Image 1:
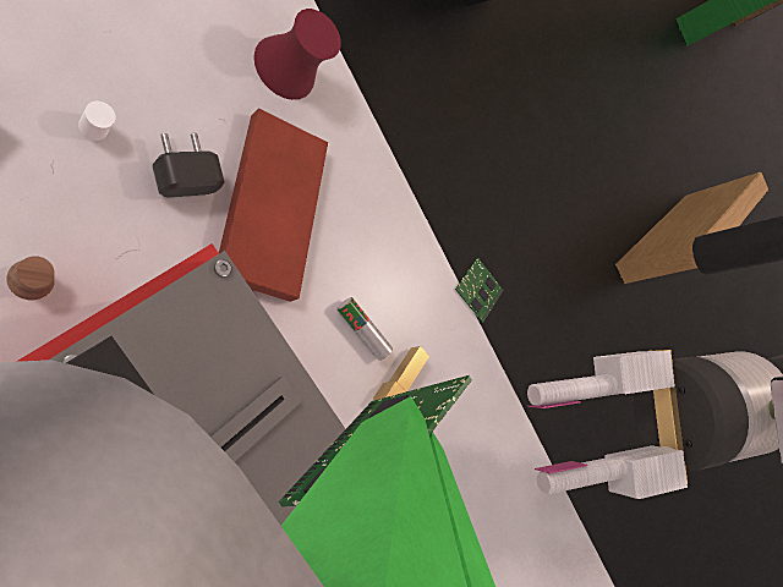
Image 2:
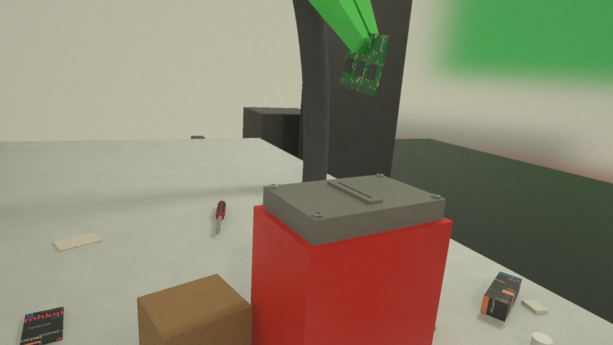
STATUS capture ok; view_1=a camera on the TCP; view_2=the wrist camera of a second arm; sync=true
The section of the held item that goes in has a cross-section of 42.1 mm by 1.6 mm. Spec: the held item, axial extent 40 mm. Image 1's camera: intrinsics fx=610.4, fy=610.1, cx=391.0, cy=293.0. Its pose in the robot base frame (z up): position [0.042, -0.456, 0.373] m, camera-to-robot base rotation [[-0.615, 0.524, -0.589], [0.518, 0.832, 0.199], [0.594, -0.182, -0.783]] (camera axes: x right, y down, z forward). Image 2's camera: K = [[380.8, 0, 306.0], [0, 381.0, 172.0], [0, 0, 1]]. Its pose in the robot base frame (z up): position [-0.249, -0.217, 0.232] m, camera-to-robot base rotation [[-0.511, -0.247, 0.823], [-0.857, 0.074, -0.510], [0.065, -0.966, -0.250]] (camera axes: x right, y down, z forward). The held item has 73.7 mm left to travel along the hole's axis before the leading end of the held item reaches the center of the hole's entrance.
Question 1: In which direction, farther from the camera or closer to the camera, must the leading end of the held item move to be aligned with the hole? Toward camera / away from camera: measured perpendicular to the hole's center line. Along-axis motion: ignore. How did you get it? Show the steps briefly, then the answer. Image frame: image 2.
Image 2: leading end at (356, 90), hole at (353, 189)
Image 1: leading end at (330, 449), hole at (242, 432)
Let g be the gap along the axis, d the offset away from image 2's camera, and s the offset to the right in image 2
s ≈ -4.8 mm
In image 2 it looks 72.3 mm out along the axis: 0.96 g + 0.28 d = 72.3
In image 1 it looks 23.8 mm out along the axis: 0.39 g - 0.92 d - 0.01 s = 23.8
Solving: g = 73.7 mm, d = 5.4 mm
Answer: Closer
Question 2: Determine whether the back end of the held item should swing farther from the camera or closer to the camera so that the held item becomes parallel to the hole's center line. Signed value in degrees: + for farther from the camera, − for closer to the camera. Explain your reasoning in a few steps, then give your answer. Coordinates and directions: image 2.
If it were straight, the held item would be seen about 88° from end-on
It's seen about 84° from end-on
Its back end leans 88 - 84 = 4° closer to the camera, so its leading end points farther from the camera
Answer: 4
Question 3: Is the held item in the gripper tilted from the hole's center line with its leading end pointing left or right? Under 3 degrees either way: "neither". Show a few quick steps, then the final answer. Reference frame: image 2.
Leading end at (356, 90)
30 mm back along its center line: (366, 47)
If it were straight, that would be at (361, 47)
The difference has a component of 5.2 px right
At about 1.42 px/mm, that's 5.2 / 1.42 = 3.7 mm
Its back end leans asin(3.7 / 30) = 7° that way, so its leading end points left
Answer: Left
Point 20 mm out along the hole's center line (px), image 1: (265, 432)
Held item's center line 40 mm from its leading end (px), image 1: (430, 430)
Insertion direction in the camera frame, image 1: [-0.59, 0.18, 0.78]
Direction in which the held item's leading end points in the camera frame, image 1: [-0.65, 0.29, 0.71]
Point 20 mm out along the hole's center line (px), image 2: (356, 164)
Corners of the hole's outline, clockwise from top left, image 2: (336, 182), (338, 181), (373, 197), (370, 198)
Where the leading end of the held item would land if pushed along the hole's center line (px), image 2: (347, 186)
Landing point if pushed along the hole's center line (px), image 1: (227, 446)
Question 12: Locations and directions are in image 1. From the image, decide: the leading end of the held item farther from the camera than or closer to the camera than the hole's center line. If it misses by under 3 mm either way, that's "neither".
Closer
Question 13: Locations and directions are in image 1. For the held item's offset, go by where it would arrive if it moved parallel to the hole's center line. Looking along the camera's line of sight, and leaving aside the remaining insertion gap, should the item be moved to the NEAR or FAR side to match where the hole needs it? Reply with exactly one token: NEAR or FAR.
FAR
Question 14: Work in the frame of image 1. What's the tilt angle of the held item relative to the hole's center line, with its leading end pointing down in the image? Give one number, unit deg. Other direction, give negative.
7
